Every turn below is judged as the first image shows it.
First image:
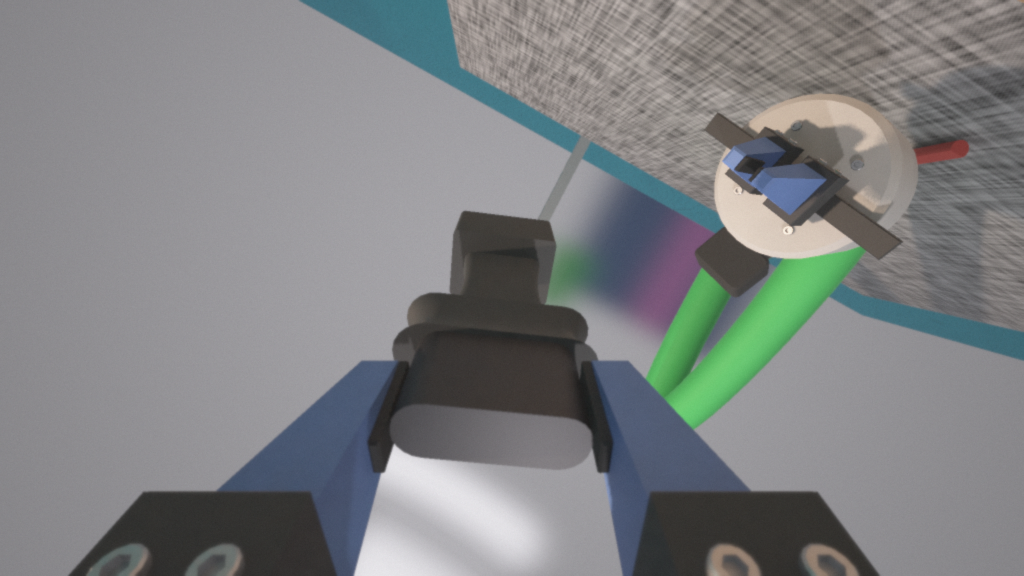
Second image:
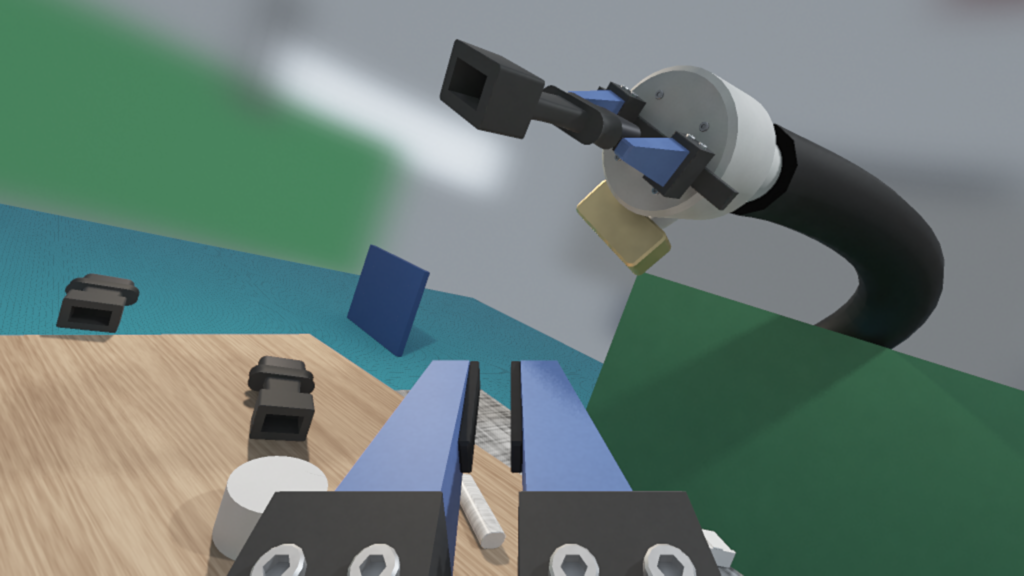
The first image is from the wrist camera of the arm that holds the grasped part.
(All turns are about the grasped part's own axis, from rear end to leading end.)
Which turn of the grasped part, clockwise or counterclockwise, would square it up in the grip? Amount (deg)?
7° counterclockwise
